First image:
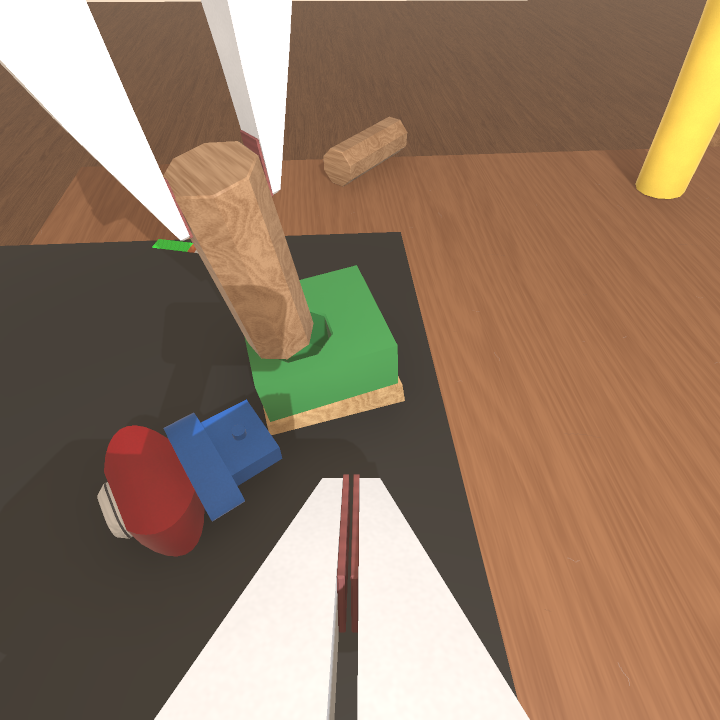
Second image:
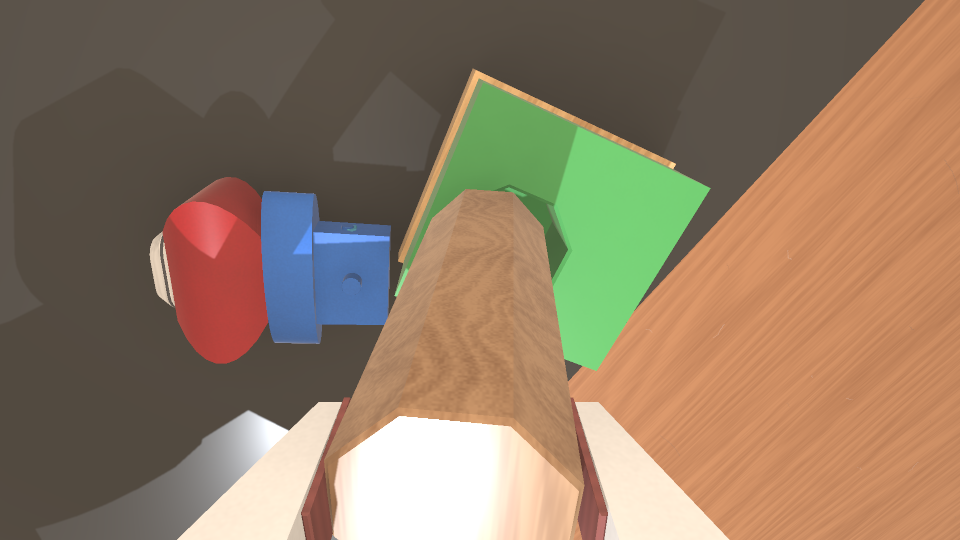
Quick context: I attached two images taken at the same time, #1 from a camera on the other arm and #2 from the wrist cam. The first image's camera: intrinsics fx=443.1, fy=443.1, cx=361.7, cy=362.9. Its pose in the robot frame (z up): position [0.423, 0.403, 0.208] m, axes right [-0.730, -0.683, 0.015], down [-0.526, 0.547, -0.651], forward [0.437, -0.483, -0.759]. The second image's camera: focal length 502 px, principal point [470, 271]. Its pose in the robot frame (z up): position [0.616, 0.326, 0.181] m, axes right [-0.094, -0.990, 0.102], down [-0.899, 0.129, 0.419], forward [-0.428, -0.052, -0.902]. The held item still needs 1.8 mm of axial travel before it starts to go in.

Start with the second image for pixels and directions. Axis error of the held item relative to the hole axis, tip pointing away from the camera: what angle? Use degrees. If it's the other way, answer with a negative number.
-1
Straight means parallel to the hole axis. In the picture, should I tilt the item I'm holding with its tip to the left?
Yes
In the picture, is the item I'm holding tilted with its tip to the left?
No
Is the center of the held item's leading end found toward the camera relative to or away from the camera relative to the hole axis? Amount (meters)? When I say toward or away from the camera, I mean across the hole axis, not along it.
0.004 m toward
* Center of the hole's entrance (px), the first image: [295, 333]
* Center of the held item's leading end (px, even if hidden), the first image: [281, 333]
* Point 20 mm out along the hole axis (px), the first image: [287, 304]
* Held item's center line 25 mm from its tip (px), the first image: [267, 301]
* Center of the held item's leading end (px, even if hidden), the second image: [485, 242]
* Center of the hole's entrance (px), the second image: [506, 250]
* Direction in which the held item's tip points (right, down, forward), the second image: [0.08, -0.42, 0.90]
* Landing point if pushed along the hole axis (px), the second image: [485, 240]
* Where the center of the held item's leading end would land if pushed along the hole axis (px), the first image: [282, 336]
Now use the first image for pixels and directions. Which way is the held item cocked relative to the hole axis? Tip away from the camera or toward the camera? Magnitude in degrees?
4° away
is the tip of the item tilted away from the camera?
yes
